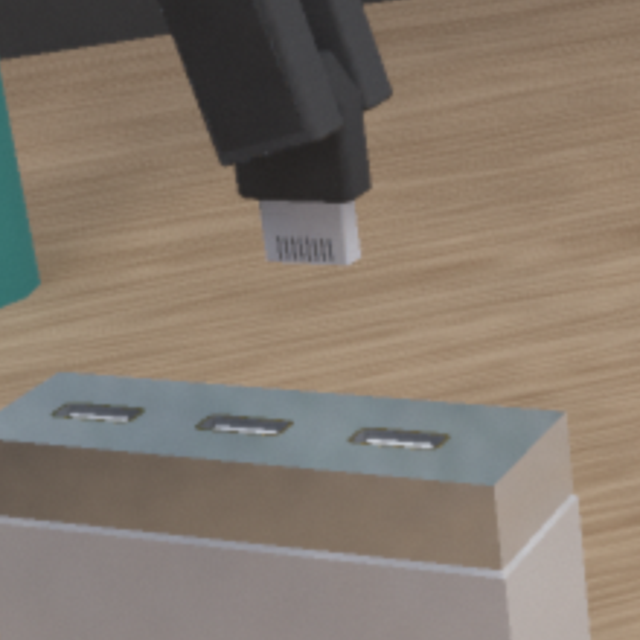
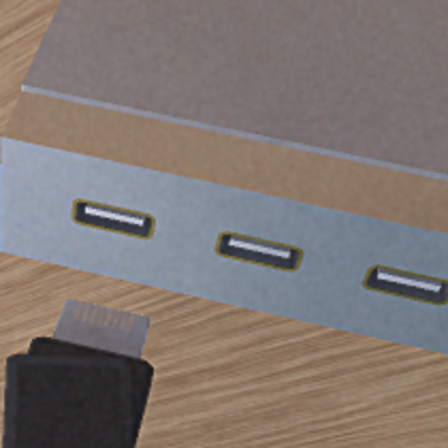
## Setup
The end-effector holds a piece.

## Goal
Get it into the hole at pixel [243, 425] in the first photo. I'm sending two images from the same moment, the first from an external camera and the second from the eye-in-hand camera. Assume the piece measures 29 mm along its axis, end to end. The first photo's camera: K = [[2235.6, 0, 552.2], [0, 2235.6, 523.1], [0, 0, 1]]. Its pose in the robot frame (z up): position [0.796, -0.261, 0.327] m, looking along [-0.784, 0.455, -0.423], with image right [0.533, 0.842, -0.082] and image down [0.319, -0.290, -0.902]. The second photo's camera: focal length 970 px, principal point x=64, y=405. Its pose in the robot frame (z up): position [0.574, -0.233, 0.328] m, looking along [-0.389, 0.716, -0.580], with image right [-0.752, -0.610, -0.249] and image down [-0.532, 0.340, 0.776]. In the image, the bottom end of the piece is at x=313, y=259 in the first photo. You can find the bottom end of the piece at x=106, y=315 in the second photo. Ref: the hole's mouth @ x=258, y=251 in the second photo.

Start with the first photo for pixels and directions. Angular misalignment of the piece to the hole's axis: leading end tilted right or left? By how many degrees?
0 degrees

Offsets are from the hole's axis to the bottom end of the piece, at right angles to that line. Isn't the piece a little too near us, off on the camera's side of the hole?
Yes

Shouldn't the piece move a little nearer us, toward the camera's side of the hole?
No

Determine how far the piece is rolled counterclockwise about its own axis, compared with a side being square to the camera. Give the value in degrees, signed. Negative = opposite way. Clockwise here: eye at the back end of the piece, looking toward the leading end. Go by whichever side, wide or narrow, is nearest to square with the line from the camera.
-29

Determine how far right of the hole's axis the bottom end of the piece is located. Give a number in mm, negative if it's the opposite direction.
+13.6

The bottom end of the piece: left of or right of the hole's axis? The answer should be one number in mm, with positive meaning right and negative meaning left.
+13.6

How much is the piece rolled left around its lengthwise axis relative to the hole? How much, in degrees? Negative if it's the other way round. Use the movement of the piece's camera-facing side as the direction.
-1

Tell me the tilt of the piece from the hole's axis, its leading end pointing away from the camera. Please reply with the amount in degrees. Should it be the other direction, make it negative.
0
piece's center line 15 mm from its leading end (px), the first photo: x=300, y=156
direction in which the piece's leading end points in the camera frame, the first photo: [0.08, 0.90, 0.42]
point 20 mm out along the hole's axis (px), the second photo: x=242, y=334
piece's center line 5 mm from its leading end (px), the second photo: x=99, y=339
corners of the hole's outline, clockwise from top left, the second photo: x=222, y=233, x=301, y=250, x=294, y=270, x=217, y=252
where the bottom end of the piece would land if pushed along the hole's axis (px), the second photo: x=146, y=185
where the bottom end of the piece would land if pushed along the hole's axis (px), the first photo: x=340, y=460

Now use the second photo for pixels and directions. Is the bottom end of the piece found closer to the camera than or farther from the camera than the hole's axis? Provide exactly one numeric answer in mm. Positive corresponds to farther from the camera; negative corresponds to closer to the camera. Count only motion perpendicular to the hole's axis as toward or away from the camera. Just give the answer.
-9.2

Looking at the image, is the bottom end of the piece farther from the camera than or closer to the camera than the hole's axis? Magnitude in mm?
closer, 9.2 mm
